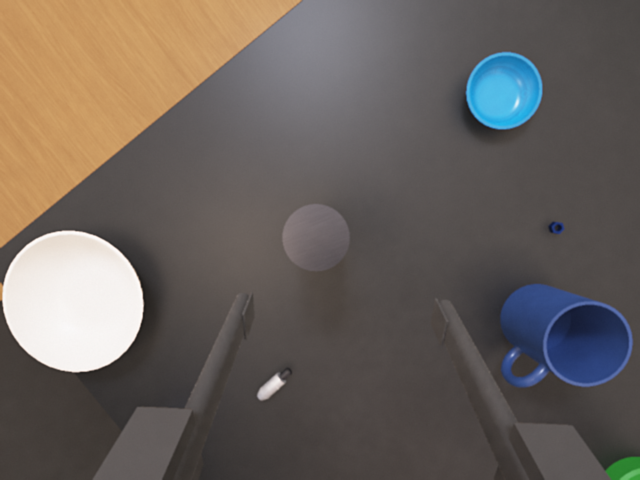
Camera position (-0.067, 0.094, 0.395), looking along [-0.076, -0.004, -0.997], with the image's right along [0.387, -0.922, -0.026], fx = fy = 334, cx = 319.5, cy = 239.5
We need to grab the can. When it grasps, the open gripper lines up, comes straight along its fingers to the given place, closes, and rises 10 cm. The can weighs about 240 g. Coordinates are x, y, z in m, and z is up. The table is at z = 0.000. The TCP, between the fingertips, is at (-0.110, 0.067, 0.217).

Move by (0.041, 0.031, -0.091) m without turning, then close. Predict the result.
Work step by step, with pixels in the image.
Open fingertips: (263, 214) and (383, 217)
Their height above the table: 0.126 m
Way in: clear.
The fingers overlap it by 0.011 m from their tips.
Width at the pads: 0.050 m
Once gripped, the pads press on it about 15° from head-on.
Weight: about 240 g
Center of mass: (318, 233)
The pads can hold that.
Answer: It's held firmly, and lifts cleanly.

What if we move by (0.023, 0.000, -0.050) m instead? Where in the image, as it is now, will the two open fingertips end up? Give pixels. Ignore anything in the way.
(282, 255) and (423, 260)

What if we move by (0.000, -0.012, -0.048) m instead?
(284, 292) and (426, 297)

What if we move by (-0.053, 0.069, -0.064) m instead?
(161, 310) and (290, 315)

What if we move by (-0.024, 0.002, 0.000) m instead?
(234, 343) and (410, 349)

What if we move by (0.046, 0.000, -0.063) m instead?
(296, 224) and (431, 228)

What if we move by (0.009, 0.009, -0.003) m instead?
(246, 282) and (422, 287)

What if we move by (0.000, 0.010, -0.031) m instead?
(250, 285) and (402, 290)
